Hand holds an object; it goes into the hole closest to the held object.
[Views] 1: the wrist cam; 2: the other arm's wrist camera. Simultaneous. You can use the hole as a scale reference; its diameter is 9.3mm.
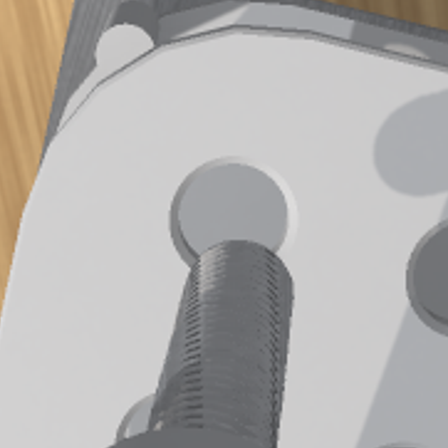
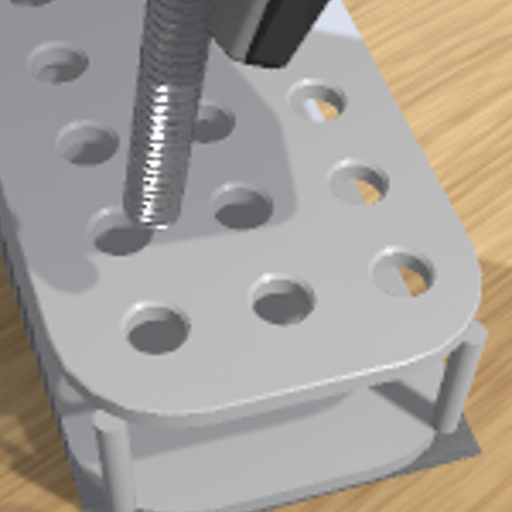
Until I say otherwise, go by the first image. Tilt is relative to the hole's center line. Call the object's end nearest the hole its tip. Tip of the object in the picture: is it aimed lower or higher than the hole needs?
higher
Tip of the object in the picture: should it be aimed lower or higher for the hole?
lower
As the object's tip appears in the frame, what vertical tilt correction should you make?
Tip tilted down
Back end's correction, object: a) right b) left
a
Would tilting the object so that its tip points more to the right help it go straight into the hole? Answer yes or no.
no
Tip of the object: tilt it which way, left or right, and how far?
5° to the left
